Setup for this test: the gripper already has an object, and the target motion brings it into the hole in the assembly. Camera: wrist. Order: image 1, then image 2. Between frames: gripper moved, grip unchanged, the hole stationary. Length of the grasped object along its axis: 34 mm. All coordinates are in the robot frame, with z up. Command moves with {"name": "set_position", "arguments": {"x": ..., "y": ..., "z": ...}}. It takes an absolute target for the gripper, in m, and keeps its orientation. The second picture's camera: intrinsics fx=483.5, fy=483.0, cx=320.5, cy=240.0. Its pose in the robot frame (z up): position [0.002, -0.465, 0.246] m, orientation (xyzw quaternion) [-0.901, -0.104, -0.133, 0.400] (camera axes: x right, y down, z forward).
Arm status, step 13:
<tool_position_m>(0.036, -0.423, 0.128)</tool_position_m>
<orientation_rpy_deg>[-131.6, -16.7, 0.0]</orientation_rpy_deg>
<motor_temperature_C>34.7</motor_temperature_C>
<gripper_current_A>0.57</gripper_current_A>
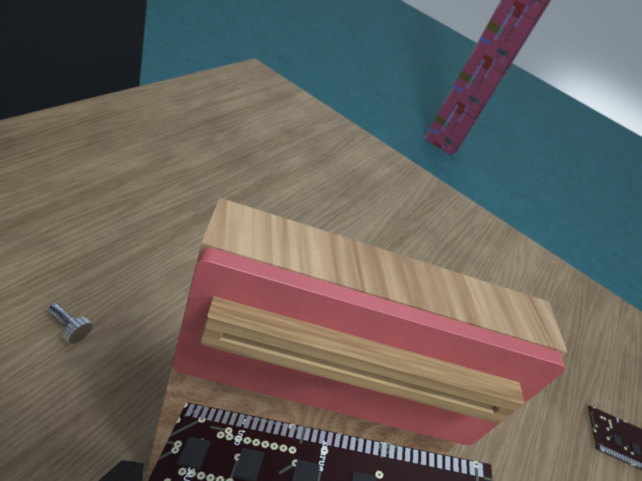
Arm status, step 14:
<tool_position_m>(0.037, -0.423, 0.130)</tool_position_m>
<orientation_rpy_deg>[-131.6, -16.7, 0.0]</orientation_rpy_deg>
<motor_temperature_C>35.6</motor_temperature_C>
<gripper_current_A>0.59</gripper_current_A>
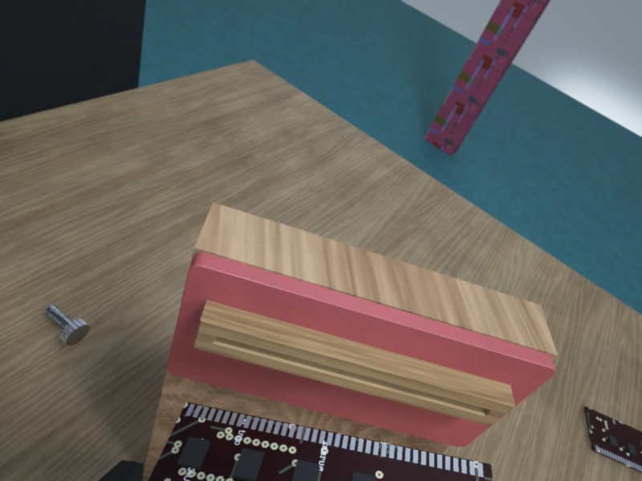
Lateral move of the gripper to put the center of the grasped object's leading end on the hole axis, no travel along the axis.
{"name": "set_position", "arguments": {"x": 0.042, "y": -0.423, "z": 0.135}}
